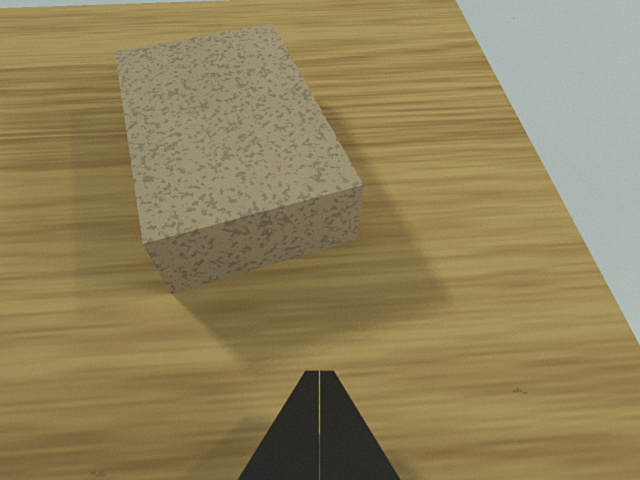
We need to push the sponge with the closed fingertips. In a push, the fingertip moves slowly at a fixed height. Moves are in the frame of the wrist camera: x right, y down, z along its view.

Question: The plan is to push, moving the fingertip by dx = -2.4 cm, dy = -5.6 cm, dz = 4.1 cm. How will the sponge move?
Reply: It slides along with almost no turn.

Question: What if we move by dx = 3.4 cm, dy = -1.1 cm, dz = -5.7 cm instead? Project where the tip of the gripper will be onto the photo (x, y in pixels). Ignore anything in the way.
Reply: (563, 471)

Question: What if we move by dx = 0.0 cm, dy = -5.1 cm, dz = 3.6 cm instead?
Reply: (319, 218)
